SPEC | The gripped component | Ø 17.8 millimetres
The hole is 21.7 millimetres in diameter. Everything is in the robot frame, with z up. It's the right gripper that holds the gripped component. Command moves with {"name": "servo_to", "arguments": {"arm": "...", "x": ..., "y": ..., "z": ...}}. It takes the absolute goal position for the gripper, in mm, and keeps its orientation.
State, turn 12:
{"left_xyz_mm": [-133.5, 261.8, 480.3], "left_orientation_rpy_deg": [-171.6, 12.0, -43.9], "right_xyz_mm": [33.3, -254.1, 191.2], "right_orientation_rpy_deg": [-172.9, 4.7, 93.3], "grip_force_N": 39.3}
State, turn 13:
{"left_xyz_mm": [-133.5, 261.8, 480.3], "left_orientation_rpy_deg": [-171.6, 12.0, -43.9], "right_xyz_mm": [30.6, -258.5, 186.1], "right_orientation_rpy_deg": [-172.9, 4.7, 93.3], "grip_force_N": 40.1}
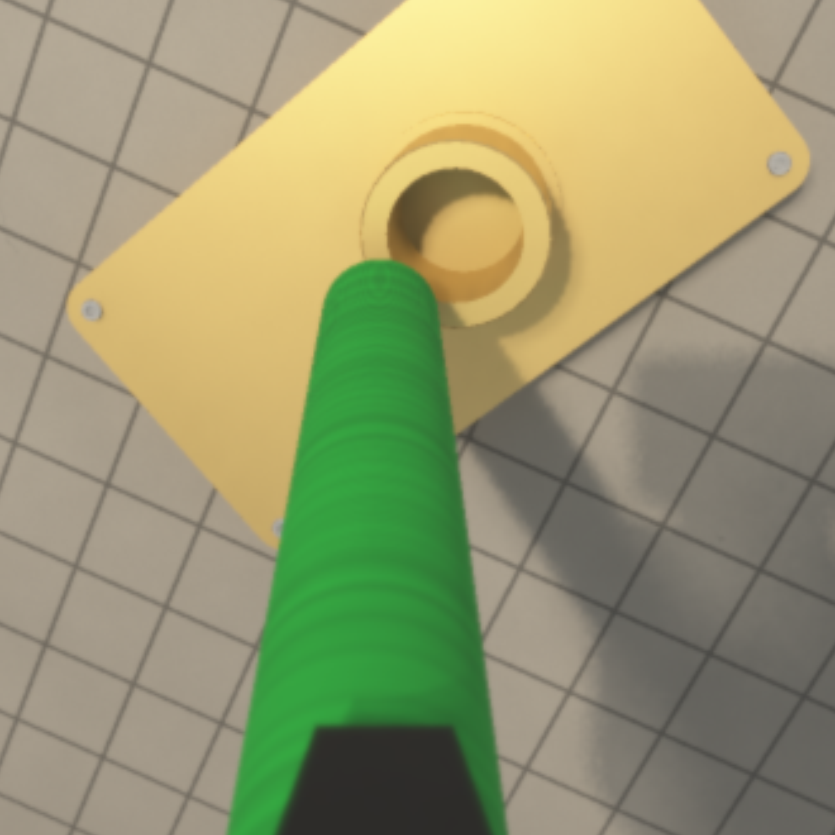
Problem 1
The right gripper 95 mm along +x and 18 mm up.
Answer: {"name": "servo_to", "arguments": {"arm": "right", "x": 125.6, "y": -258.5, "z": 204.1}}

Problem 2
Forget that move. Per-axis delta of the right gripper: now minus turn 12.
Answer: [-2.7, -4.4, -5.1]
